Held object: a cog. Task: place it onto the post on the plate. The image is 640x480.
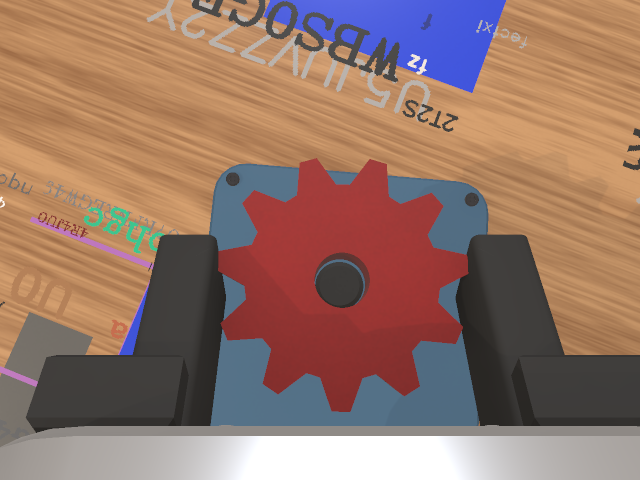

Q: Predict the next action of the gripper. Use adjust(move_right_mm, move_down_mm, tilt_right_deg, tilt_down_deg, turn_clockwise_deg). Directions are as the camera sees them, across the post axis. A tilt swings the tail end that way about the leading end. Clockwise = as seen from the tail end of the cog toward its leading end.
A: adjust(0.0, 0.1, 0, 0, 0)
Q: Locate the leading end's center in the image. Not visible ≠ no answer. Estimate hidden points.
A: [339, 284]
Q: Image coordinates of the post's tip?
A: [339, 285]
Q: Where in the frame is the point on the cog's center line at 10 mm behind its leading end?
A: [341, 280]
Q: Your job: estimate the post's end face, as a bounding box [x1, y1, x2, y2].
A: [319, 265, 359, 305]
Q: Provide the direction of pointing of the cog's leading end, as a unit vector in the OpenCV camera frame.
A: [0.00, 0.15, 0.99]
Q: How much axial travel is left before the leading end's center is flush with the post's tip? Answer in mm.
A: Can't tell exactly when looking along the axis: probably 0 to 11 mm. A look from the side would settle it.
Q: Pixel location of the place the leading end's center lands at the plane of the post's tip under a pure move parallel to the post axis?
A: [339, 285]
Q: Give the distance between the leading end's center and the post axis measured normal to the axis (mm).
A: 0.1
